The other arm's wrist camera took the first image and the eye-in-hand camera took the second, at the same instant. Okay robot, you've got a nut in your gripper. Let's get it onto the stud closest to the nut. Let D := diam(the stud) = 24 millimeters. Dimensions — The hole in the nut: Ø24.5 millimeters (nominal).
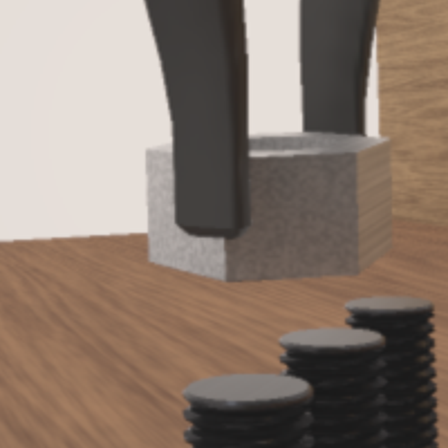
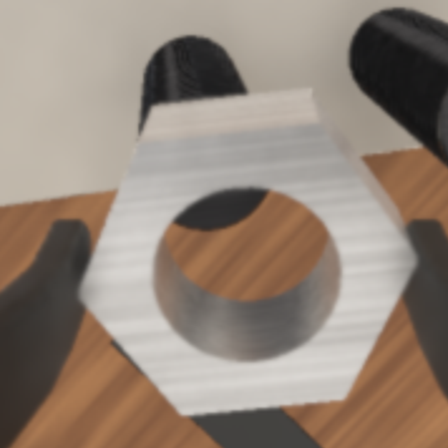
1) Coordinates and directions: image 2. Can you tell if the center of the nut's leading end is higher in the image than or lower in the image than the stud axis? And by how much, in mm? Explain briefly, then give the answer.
Leading end at (246, 224), stud at (207, 166)
Gap along the axis ≈ 22.7 mm
Pushed straight on, it lands at (235, 185)
Its miss has a component of 19.7 px down in the image
Scale that way ≈ 5.81 px/mm
Offset = 19.7 / 5.81 = 3.4 mm
Answer: Lower, 3.4 mm

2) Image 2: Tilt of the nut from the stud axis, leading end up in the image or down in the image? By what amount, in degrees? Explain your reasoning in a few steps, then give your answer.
Leading end at (246, 224)
20 mm back along its center line: (246, 276)
If it were straight, that would be at (259, 269)
The difference has a component of 7.0 px down in the image
At about 7.3 px/mm, that's 7.0 / 7.3 = 1.0 mm
Its back end leans asin(1.0 / 20) = 3° that way, so its leading end points up in the image
Answer: Up, 3°
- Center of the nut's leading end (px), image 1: (272, 256)
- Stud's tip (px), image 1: (247, 386)
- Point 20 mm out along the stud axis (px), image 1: (243, 274)
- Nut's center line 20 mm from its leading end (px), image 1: (269, 145)
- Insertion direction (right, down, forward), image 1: [0.03, 1.00, 0.00]
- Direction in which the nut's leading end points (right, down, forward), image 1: [0.03, 1.00, 0.09]
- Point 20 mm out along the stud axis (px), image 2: (213, 198)
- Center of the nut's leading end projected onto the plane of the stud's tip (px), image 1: (276, 382)
